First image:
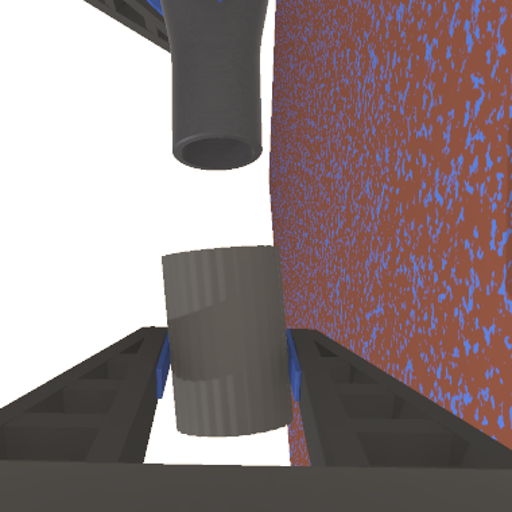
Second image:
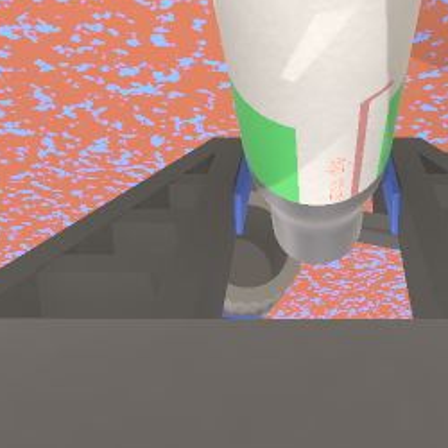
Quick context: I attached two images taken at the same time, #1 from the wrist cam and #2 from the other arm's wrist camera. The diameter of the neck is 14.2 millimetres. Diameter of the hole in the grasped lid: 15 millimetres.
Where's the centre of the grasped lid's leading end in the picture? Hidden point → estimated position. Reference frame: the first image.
x=220, y=252

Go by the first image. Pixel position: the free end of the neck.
x=217, y=153

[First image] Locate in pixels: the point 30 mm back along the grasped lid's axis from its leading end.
x=234, y=422

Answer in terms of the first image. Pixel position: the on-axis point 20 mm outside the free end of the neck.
x=219, y=278

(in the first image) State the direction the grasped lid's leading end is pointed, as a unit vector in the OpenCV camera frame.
[-0.08, -1.00, -0.04]

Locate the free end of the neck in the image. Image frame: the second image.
x=317, y=222

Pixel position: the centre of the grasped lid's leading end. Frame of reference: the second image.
x=247, y=245

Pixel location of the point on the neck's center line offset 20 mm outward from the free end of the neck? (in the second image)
x=317, y=257

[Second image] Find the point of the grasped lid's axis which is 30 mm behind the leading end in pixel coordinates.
x=233, y=278

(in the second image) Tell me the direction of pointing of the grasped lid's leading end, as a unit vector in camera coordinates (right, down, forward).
[0.18, -0.34, -0.92]

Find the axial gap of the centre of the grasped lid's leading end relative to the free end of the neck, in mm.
13 mm

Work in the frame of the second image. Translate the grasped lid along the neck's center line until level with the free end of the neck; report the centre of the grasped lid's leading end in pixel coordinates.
x=241, y=221

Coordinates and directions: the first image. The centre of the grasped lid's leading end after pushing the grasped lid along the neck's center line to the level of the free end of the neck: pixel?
x=219, y=182

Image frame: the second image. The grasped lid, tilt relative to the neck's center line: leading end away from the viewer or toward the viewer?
toward

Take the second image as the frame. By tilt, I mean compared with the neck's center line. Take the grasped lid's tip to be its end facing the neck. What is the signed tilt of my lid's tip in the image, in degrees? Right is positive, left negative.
9°

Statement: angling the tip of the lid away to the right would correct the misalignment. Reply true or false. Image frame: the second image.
false

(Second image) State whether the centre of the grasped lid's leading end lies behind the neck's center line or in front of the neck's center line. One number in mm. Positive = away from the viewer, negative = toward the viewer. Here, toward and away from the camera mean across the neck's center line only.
2

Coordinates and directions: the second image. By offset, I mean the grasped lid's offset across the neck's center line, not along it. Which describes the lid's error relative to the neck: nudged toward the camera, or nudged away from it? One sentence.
It's nudged away from the camera.
